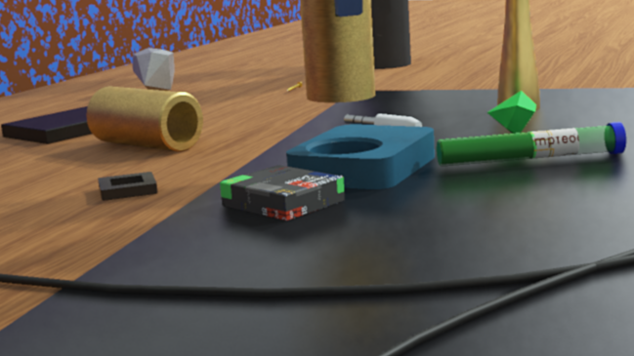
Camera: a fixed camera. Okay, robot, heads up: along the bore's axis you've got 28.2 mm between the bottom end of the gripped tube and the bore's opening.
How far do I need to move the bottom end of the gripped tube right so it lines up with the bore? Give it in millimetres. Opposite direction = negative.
0.1
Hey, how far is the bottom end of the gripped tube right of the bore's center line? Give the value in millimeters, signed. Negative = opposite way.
-0.1
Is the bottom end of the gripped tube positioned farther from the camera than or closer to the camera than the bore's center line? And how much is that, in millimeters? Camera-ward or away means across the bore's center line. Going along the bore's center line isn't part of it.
Unclear from this view: probably between 10.0 mm closer and 2.0 mm farther. I'd look again from closer, or from another side.
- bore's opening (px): [344, 145]
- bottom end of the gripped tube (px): [341, 96]
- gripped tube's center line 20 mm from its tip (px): [338, 60]
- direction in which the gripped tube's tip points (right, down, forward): [0.05, 0.96, 0.27]
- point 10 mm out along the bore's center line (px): [343, 128]
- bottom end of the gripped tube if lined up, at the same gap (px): [341, 96]
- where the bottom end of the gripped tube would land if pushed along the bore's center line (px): [344, 145]
